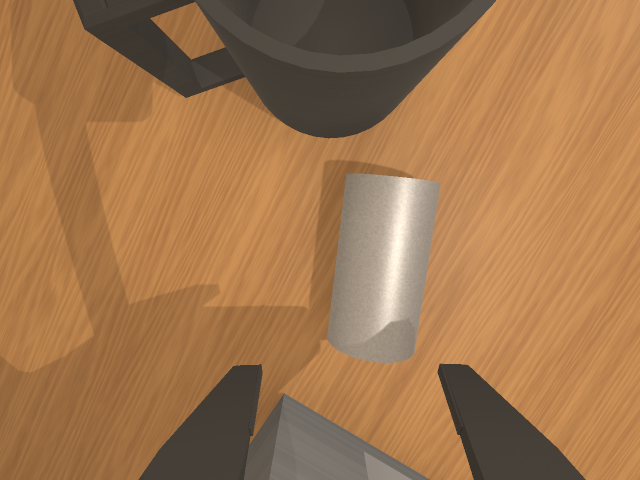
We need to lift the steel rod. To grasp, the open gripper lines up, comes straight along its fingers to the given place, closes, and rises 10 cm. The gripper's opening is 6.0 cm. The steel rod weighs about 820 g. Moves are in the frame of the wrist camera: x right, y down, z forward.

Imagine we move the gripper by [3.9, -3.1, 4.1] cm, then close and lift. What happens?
A finger hits the steel rod on the way in.
